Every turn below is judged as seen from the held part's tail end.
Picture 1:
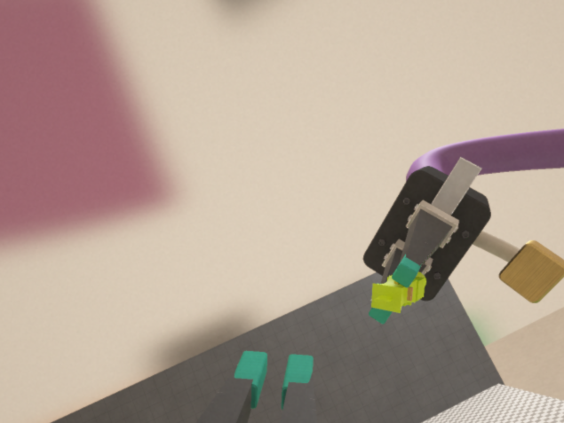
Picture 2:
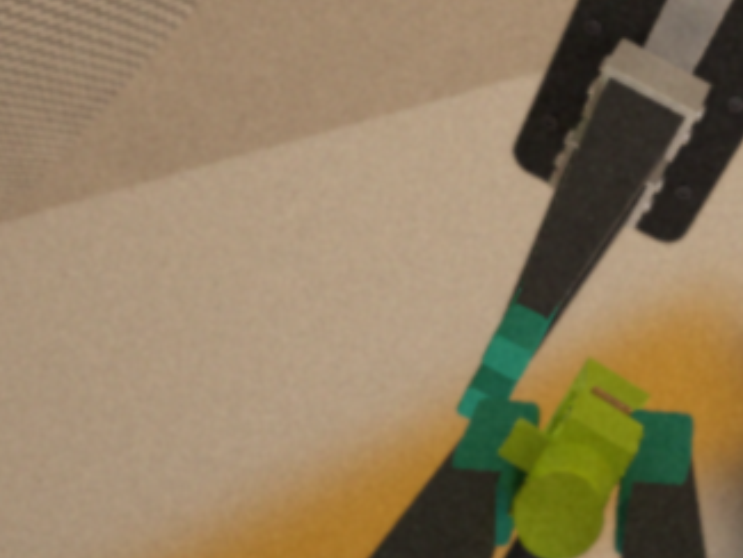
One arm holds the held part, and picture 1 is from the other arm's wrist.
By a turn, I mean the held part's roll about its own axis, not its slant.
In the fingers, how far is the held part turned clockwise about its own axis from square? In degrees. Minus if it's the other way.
28

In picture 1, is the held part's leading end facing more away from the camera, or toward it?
Toward
